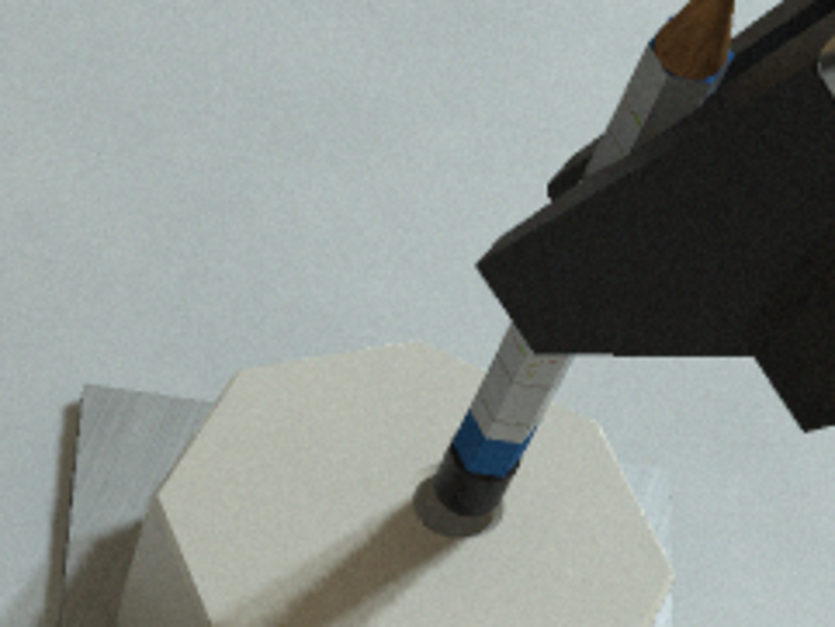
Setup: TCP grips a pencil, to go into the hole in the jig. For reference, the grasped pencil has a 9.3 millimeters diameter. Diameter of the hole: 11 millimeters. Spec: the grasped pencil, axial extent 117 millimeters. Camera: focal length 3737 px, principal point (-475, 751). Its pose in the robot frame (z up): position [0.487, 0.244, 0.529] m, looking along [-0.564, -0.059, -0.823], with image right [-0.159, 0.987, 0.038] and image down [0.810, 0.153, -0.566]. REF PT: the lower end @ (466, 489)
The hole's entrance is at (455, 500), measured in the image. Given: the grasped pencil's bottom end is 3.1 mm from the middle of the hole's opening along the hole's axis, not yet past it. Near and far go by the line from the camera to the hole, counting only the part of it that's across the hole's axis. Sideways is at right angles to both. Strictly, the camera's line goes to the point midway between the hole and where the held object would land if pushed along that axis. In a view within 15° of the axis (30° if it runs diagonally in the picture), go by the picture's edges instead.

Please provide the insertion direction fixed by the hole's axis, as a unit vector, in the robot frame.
[0.00, 0.00, -1.00]

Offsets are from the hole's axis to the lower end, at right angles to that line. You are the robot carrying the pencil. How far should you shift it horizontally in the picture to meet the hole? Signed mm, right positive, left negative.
-1 mm

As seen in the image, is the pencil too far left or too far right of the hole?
Too far right

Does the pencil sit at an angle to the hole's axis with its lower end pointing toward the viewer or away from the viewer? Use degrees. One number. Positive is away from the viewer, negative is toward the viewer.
+10.3

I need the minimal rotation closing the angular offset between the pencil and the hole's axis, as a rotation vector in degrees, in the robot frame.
[0, -11, 0]

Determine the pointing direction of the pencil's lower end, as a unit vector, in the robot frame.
[-0.18, 0.00, -0.98]
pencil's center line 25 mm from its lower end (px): (513, 397)
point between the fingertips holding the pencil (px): (547, 256)
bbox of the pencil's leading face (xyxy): [439, 465, 493, 513]
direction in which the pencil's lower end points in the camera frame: [-0.01, 0.41, 0.91]
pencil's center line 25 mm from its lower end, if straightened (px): (514, 367)
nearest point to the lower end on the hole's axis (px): (460, 486)
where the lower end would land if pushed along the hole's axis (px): (461, 504)
